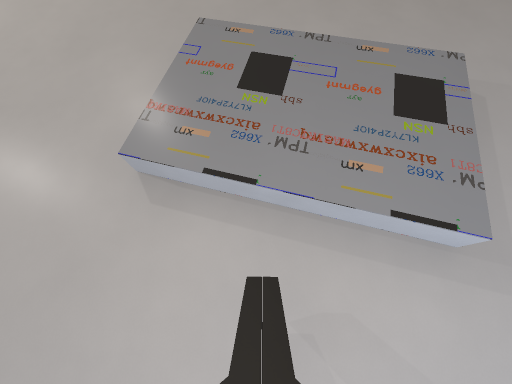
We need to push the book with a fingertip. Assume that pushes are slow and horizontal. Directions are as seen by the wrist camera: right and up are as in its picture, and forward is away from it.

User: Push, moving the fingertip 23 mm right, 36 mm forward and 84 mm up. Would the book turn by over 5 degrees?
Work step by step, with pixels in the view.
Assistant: The push goes from (262, 290) to (295, 139).
In the view, it goes mostly up.
The center of mass is at (303, 111). Projected to the push's height, it's at (305, 105).
The push's line passes through the center of mass.
Pushing up, through the center of mass, slides it with almost no turn.
Answer: No.

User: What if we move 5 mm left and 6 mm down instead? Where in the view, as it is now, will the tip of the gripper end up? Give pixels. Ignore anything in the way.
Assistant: (253, 301)

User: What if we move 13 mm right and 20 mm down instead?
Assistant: (287, 330)
